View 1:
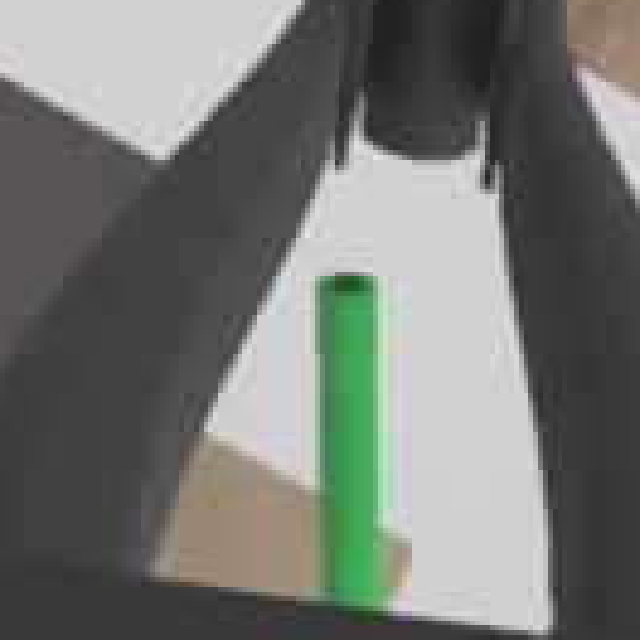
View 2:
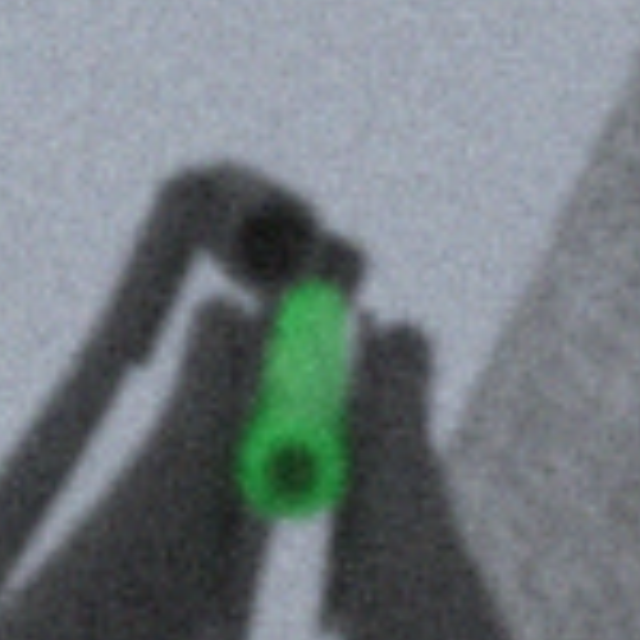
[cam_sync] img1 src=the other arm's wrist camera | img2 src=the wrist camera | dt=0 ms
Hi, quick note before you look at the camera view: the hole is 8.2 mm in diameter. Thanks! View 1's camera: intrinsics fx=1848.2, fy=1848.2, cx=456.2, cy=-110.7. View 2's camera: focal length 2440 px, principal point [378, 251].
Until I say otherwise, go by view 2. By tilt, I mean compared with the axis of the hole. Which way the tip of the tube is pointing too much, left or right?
It points too much to the right.
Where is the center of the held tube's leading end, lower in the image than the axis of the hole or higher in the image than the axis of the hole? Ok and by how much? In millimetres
Lower, 6 mm
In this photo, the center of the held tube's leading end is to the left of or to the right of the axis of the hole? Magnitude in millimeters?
Right, 3 mm
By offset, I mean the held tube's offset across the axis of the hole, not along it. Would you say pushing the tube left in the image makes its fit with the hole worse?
No
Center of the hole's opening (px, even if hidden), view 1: [418, 137]
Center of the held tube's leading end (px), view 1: [346, 284]
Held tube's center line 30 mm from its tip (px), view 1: [349, 556]
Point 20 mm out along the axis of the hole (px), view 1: [392, 318]
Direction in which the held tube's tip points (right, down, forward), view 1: [0.00, -0.97, -0.23]
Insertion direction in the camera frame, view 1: [0.14, -0.95, -0.27]
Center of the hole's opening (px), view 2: [272, 243]
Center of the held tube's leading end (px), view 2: [314, 316]
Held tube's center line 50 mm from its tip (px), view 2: [305, 380]
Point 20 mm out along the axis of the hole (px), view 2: [295, 262]
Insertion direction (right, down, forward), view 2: [-0.15, -0.09, 0.98]
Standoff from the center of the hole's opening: 15 mm
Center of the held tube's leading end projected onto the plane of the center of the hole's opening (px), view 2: [297, 299]
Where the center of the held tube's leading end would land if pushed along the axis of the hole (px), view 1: [365, 148]
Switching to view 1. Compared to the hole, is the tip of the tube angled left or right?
Left.
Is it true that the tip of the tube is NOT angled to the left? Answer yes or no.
no
